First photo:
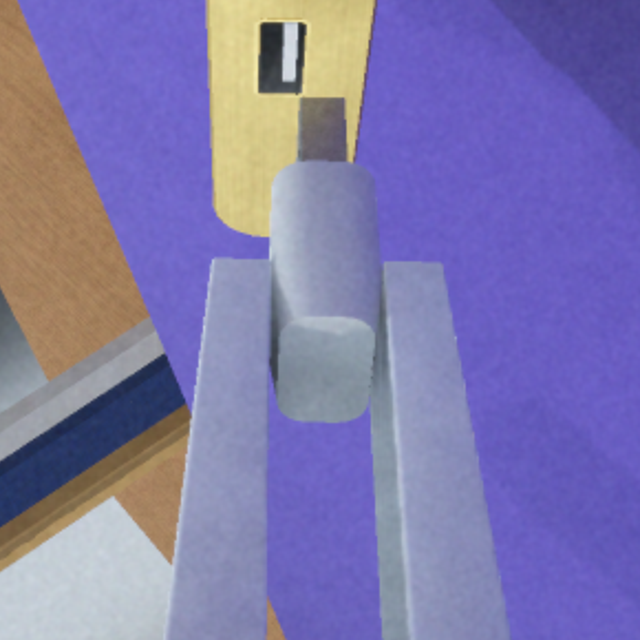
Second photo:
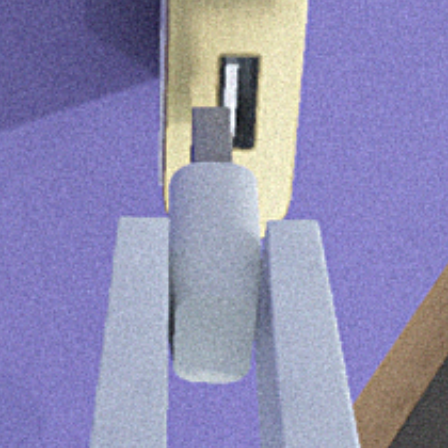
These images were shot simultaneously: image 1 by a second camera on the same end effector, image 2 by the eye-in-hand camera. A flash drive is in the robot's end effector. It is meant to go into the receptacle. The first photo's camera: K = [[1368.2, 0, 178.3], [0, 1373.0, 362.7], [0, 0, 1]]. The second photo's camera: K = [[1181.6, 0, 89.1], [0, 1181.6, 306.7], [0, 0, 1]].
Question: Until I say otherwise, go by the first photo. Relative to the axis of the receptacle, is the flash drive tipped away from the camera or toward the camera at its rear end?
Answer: toward
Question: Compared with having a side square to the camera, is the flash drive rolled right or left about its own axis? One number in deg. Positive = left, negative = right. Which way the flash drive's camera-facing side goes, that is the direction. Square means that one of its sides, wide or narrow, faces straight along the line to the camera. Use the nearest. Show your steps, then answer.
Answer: Across its tip, its midline runs from (296, 143) to (341, 144)
Square to the camera, that would run from (296, 145) to (341, 143)
So it's rolled about 4° right
Answer: -4
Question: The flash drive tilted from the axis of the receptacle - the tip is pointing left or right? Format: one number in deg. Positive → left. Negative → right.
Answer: 1
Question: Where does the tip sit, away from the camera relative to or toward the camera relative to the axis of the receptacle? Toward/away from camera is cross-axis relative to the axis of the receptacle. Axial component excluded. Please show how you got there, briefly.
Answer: The first photo: tip at (319, 144), receptacle at (281, 59)
The second photo: tip at (209, 145), receptacle at (237, 103)
Let g be the gap along the axis, d the offset away from the first photo's camera, and s the offset to the right in the first photo
s ≈ 4.0 mm
In the first photo it looks 8.3 mm out along the axis: 0.8 g + 0.6 d - 0.01 s = 8.3
In the second photo it looks 4.3 mm out along the axis: 0.34 g - 0.93 d - 0.16 s = 4.3
Solving: g = 11.3 mm, d = -1.2 mm
Answer: toward
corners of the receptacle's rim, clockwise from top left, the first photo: (259, 21), (307, 22), (302, 94), (258, 93)
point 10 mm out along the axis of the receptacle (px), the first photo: (280, 139)
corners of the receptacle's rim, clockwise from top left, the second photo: (220, 55), (259, 56), (253, 148), (216, 148)
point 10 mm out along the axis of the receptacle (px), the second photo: (242, 131)
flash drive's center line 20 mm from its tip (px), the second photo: (211, 264)
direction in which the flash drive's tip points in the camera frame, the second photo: [0.05, -0.74, 0.67]
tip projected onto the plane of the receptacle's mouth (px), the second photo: (206, 112)
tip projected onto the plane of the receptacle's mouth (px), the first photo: (319, 52)
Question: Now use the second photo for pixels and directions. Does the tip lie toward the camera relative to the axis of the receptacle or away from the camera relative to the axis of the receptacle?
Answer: away
